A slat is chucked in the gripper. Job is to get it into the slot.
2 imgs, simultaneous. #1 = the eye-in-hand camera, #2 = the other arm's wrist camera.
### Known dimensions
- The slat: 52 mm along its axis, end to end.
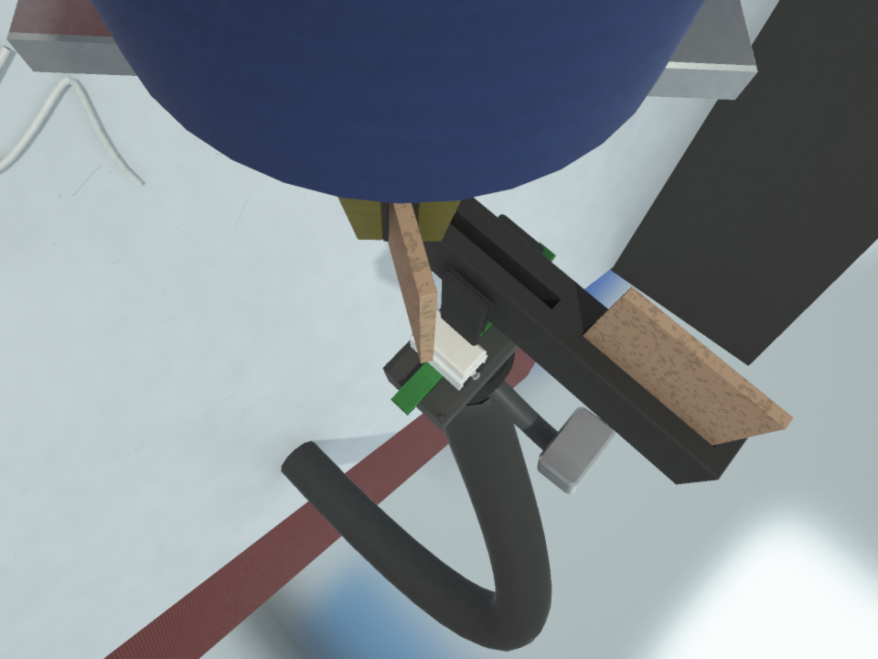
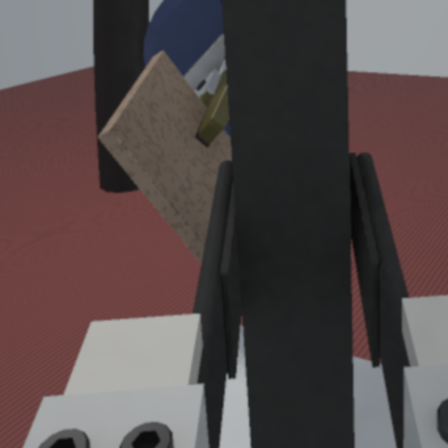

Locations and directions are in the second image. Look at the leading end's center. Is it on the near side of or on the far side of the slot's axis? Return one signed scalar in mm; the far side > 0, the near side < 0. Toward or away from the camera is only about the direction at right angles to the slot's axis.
19.5
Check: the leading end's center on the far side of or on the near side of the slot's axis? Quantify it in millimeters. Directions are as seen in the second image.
19.5 mm to the far side
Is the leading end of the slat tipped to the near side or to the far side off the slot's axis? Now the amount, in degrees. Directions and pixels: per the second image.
1° to the near side
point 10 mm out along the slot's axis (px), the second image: (302, 160)
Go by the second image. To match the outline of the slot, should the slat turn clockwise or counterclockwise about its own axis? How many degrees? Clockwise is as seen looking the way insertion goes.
32° counterclockwise
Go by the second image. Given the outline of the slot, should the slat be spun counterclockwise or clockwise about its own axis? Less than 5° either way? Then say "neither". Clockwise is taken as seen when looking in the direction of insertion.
counterclockwise
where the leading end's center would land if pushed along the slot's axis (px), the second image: (163, 233)
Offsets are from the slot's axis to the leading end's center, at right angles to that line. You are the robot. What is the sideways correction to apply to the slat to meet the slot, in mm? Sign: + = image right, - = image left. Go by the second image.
+24.9 mm
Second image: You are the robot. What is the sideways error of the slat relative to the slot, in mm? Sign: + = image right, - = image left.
-24.9 mm
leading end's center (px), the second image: (171, 215)
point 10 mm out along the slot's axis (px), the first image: (501, 238)
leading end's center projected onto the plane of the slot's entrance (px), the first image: (405, 293)
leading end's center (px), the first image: (405, 284)
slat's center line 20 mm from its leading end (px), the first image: (403, 255)
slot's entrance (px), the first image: (496, 253)
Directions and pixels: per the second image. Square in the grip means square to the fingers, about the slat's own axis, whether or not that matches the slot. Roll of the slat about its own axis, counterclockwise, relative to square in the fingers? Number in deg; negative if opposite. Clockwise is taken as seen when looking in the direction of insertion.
14
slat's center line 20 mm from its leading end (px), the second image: (187, 171)
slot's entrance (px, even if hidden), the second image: (299, 184)
